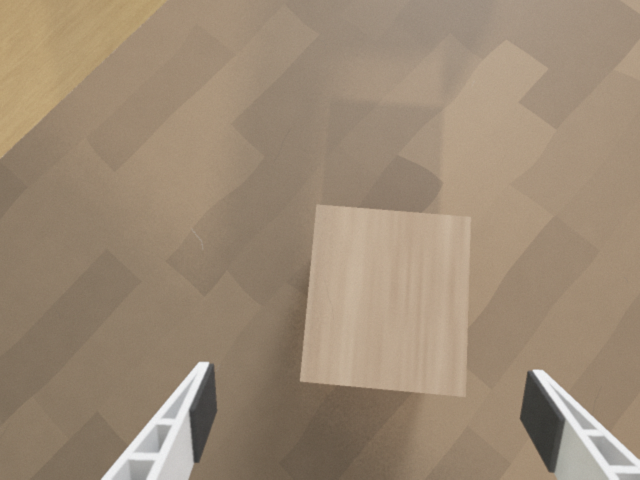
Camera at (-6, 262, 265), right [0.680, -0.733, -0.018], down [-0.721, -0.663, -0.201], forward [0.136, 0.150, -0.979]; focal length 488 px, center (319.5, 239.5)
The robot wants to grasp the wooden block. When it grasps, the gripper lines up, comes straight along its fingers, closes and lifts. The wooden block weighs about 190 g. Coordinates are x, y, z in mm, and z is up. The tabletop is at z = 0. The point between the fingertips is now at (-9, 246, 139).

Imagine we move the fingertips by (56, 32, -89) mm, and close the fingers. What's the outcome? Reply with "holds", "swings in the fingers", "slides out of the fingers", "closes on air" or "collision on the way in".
holds

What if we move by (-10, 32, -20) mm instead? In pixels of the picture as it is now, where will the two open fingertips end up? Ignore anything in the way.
(131, 329) and (388, 335)

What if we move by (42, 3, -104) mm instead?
(324, 294) and (486, 297)

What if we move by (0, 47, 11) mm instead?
(69, 254) and (385, 260)

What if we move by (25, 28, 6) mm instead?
(205, 236) and (507, 242)

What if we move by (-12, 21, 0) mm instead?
(121, 364) and (423, 371)
